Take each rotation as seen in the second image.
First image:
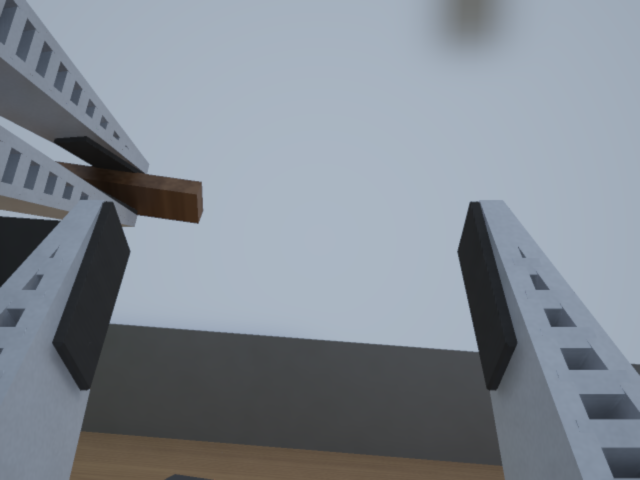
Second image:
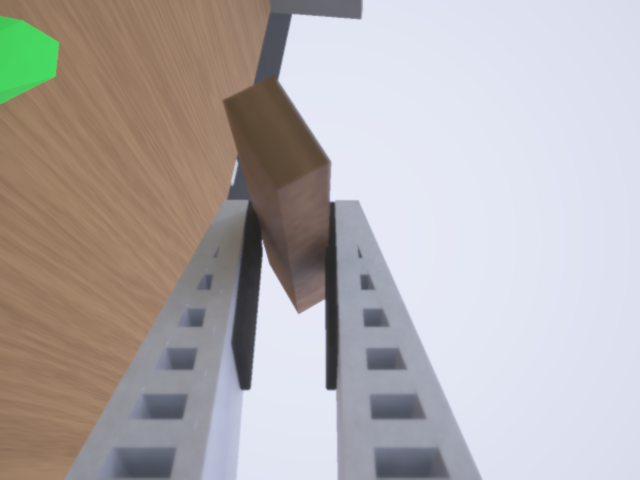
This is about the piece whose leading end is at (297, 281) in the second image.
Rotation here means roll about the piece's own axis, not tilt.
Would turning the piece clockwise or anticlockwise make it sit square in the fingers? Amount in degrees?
Clockwise, 30 degrees

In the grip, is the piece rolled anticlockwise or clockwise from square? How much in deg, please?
Anticlockwise, 30 degrees

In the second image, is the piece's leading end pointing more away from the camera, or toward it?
Away
